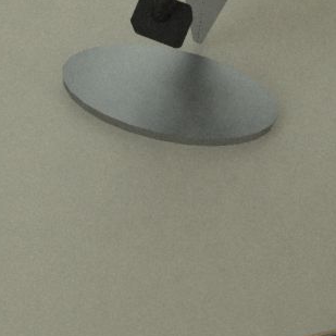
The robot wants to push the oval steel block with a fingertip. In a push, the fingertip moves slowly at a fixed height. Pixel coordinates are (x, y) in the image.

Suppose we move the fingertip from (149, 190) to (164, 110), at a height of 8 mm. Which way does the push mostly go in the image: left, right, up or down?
up

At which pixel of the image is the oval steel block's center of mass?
(167, 93)

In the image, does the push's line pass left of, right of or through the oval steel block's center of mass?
Through it

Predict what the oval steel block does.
It slides along with almost no turn.
